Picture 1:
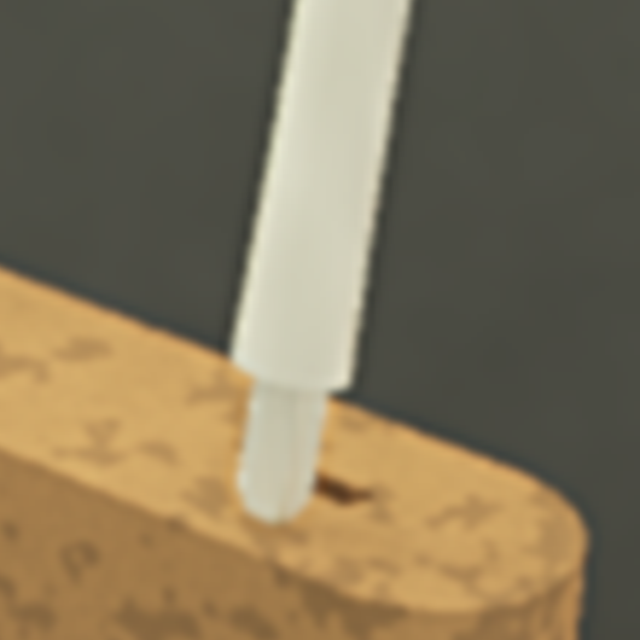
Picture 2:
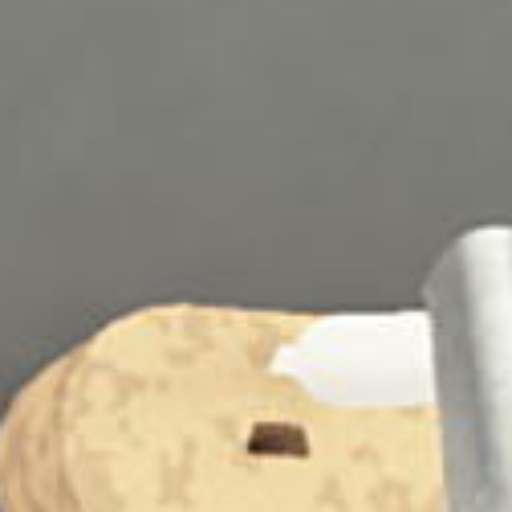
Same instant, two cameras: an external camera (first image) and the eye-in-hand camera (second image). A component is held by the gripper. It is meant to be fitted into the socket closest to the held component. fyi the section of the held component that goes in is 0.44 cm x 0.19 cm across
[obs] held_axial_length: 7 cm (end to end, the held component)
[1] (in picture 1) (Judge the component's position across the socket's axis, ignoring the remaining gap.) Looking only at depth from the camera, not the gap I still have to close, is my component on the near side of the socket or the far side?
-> It's on the near side.
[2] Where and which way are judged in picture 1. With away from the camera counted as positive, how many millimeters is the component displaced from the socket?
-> -3.9 mm
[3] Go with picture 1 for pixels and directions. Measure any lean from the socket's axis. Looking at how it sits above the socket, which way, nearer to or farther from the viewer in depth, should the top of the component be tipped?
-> Toward the viewer
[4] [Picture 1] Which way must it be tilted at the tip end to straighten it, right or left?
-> right
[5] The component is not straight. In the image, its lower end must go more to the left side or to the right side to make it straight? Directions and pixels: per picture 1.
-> right
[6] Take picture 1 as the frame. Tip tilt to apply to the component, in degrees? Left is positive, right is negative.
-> -5.4°
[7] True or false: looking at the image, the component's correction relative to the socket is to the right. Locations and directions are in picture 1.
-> True
